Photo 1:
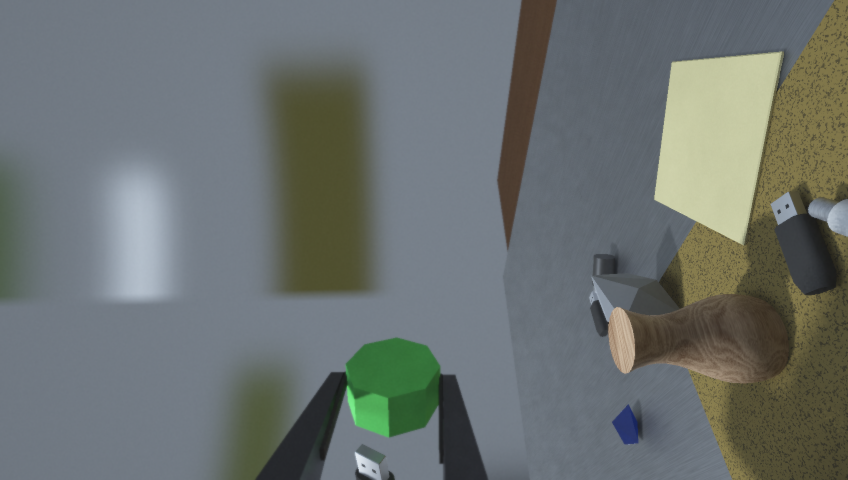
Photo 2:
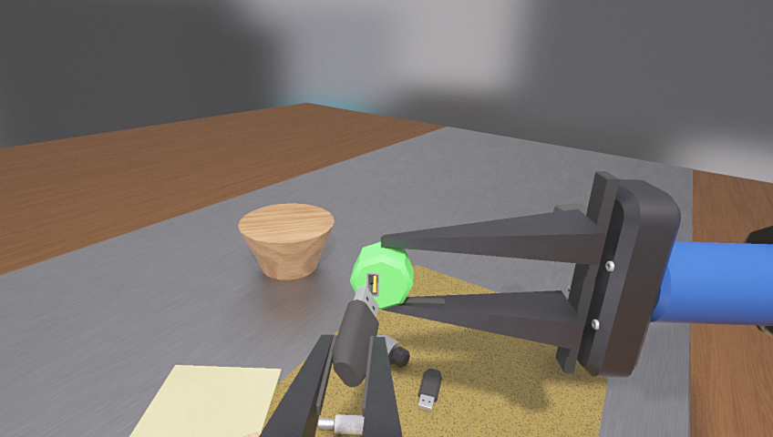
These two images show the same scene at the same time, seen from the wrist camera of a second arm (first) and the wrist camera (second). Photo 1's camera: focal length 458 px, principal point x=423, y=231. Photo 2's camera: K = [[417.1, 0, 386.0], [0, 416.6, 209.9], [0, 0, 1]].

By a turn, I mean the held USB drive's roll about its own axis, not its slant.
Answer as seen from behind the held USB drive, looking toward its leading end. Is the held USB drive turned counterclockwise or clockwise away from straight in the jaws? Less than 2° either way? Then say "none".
counterclockwise
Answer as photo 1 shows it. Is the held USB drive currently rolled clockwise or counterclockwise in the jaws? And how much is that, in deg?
clockwise, 31°
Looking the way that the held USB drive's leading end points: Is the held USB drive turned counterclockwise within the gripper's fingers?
yes
